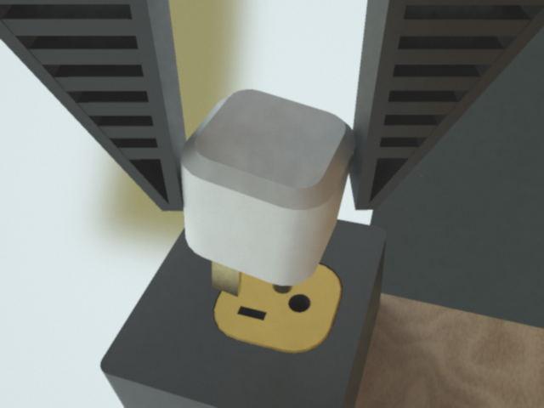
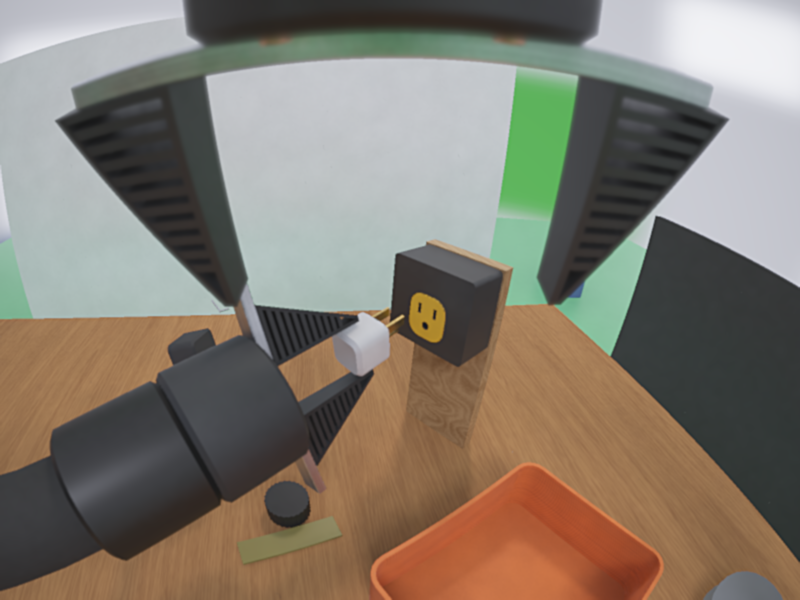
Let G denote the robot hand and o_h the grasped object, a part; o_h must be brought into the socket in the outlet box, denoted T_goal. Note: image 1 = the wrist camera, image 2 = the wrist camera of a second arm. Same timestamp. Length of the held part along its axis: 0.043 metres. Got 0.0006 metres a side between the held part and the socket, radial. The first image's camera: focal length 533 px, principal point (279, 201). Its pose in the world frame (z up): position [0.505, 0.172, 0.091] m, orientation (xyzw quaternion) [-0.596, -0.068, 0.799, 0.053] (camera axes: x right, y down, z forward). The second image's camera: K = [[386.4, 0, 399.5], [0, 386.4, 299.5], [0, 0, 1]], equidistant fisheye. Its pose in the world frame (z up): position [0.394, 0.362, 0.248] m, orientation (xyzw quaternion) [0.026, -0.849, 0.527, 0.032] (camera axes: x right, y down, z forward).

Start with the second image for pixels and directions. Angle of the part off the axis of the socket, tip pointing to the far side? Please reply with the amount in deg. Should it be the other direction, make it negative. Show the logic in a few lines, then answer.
Tip at (396, 321)
30 mm back along its center line: (360, 344)
If it were straight, that would be at (360, 337)
The difference has a component of 3.3 px to the far side
At about 0.96 px/mm, that's 3.3 / 0.96 = 3.4 mm
Its back end leans asin(3.4 / 30) = 7° that way, so its tip points to the near side
Answer: -7

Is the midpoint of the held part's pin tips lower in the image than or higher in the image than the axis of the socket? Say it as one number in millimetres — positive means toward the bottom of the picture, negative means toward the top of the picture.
-6.0

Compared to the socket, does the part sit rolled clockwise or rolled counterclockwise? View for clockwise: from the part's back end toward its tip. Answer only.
Clockwise

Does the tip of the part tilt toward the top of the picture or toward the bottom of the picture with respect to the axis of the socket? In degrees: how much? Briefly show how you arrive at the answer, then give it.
Tip at (396, 321)
30 mm back along its center line: (360, 344)
If it were straight, that would be at (360, 337)
The difference has a component of 6.4 px toward the bottom of the picture
At about 1.7 px/mm, that's 6.4 / 1.7 = 3.8 mm
Its back end leans asin(3.8 / 30) = 7° that way, so its tip points toward the top of the picture
Answer: Up, 7°

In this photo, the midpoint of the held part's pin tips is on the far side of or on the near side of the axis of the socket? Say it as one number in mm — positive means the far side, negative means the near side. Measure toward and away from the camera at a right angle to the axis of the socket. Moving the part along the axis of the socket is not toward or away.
+6.3

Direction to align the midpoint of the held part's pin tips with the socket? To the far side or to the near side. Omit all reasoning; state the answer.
Near side
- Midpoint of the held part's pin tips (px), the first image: (258, 277)
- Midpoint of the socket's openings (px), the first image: (278, 298)
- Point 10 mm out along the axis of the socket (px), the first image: (275, 274)
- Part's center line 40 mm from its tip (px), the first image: (271, 145)
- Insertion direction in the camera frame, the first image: [0.07, 0.72, 0.69]
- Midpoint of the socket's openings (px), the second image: (426, 318)
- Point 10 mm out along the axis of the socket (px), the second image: (416, 322)
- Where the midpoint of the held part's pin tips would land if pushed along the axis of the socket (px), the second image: (416, 312)
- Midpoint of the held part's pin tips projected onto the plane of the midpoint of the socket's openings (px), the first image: (266, 324)

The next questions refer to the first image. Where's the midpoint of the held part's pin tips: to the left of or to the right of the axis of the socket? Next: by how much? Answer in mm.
Left, 4.1 mm
